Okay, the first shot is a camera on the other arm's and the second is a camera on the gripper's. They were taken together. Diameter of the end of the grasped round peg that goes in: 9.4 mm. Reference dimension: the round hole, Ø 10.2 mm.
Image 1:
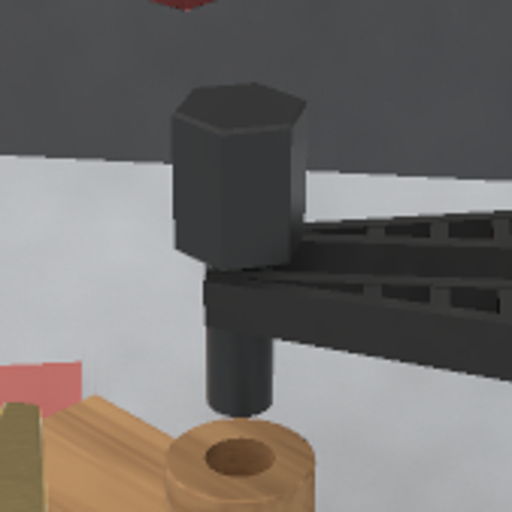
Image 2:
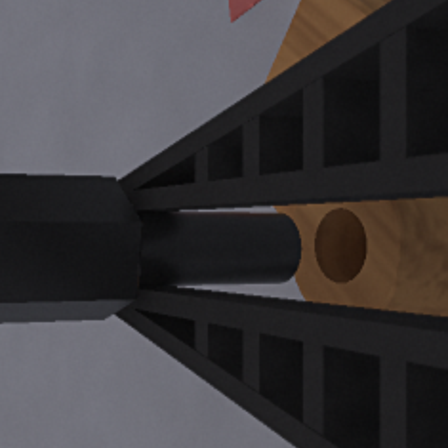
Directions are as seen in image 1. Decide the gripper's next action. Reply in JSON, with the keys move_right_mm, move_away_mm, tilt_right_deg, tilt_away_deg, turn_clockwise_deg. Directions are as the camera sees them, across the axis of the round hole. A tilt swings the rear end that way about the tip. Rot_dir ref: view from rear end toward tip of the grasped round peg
{"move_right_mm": -0.1, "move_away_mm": 0.3, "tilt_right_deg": -1, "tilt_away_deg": 0, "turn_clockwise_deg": 0}
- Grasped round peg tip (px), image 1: (239, 399)
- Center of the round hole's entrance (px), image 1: (240, 457)
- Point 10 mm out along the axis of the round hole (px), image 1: (239, 398)
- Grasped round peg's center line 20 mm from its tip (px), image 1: (240, 271)
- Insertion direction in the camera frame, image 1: [-0.01, 0.82, 0.58]
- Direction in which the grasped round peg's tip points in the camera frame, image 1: [-0.02, 0.82, 0.58]
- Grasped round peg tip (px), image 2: (278, 248)
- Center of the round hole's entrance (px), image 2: (339, 245)
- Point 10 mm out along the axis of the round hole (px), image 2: (276, 245)
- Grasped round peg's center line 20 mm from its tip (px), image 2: (141, 248)
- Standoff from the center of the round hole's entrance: 9.9 mm
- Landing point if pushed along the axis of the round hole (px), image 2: (340, 247)
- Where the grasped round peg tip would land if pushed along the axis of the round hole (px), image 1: (240, 458)

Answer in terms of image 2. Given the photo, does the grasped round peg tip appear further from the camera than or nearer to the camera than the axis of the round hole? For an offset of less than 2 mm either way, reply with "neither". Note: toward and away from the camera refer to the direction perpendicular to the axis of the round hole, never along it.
neither

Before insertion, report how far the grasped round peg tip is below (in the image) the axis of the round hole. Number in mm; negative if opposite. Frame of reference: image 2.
0.3
